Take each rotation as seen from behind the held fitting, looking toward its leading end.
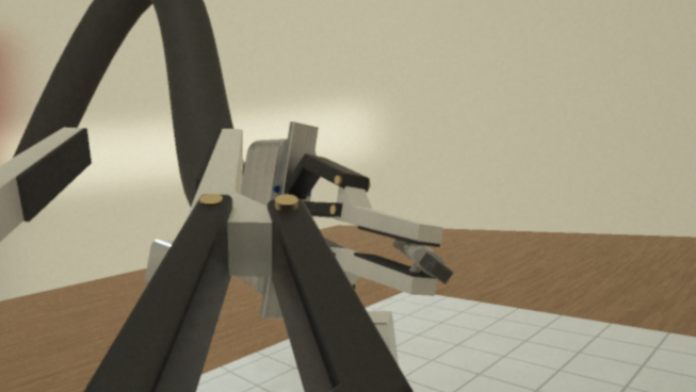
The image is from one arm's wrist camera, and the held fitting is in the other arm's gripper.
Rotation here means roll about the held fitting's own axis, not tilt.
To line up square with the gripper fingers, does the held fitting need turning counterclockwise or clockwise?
clockwise
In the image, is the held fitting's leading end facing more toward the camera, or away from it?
toward
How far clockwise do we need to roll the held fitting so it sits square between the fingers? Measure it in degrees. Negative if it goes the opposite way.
27.1
